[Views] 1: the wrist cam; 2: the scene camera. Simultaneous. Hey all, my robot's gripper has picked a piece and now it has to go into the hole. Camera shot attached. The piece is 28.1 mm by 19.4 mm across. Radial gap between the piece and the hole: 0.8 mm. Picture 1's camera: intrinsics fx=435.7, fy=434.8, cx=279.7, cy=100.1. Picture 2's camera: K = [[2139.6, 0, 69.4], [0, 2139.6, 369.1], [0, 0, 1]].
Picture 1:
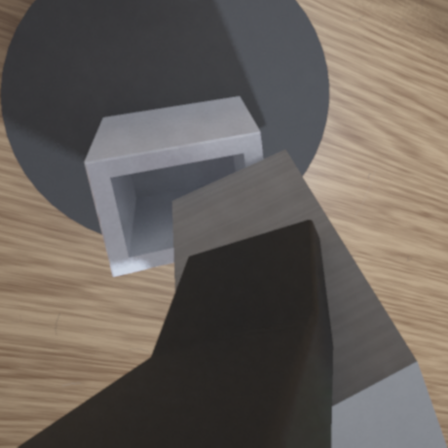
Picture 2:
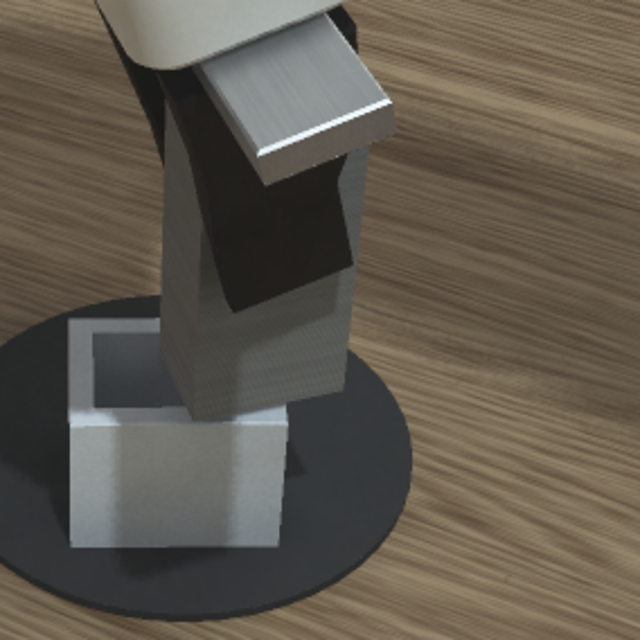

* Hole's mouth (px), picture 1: (186, 205)
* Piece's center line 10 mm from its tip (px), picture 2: (253, 328)
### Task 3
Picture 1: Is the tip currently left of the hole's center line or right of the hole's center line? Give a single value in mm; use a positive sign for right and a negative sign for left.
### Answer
13.2
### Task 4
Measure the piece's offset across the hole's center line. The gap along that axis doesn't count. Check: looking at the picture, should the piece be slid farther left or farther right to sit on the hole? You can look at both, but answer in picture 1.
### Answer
Farther left
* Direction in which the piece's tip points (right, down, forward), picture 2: [0.01, 0.74, 0.68]
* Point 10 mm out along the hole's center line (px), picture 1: (188, 229)
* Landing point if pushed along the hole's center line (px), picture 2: (249, 377)
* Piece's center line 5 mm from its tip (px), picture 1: (249, 219)
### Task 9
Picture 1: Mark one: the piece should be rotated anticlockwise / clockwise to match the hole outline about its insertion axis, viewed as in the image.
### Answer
clockwise
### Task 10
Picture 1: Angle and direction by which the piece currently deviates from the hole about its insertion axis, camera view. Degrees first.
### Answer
16° counterclockwise
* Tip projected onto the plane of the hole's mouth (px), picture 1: (244, 203)
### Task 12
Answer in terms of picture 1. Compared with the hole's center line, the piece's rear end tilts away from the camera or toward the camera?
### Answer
Away
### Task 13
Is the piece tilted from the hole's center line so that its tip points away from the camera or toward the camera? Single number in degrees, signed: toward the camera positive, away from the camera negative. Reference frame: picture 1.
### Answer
2
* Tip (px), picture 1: (245, 207)
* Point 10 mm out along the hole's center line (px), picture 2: (176, 326)
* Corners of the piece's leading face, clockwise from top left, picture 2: (159, 350), (304, 321), (343, 390), (193, 421)
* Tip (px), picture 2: (250, 370)
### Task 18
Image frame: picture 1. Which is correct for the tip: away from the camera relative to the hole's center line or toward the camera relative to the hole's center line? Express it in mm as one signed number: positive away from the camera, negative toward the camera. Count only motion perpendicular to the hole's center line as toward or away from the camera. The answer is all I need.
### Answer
3.3
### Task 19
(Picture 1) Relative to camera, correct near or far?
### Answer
Near
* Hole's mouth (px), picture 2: (175, 368)
